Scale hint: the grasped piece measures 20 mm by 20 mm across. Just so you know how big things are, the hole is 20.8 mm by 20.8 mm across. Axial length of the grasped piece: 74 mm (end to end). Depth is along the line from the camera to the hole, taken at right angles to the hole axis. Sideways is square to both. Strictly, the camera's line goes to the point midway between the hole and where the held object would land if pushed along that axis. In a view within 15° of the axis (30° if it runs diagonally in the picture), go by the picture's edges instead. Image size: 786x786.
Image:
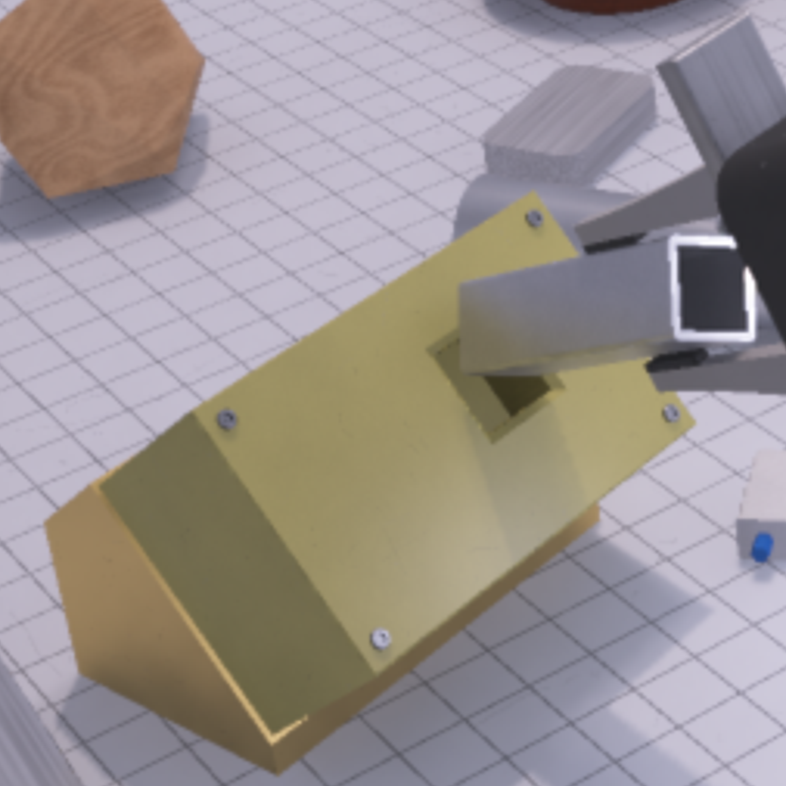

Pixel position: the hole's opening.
(497, 369)
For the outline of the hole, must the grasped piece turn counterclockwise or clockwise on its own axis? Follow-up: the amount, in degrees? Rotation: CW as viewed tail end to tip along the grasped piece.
30° counterclockwise
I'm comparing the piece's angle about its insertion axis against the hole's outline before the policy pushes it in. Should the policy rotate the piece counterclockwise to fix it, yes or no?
Yes.
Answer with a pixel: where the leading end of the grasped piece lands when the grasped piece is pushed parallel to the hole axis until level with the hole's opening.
(483, 339)
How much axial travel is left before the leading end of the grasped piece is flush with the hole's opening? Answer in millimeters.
6.5 mm
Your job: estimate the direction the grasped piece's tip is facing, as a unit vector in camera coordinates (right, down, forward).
[-0.63, 0.16, 0.76]
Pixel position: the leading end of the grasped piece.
(498, 329)
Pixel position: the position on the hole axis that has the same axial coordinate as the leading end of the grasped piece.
(512, 359)
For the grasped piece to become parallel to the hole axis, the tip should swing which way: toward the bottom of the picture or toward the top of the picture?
Down
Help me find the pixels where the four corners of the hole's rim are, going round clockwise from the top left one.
(436, 352), (501, 308), (556, 386), (492, 433)
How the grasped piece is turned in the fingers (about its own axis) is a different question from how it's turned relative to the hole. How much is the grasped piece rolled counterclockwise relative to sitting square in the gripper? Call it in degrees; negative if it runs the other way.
-30
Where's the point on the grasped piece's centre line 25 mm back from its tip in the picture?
(565, 316)
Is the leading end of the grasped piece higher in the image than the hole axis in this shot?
Yes
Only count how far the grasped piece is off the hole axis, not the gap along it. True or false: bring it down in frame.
True
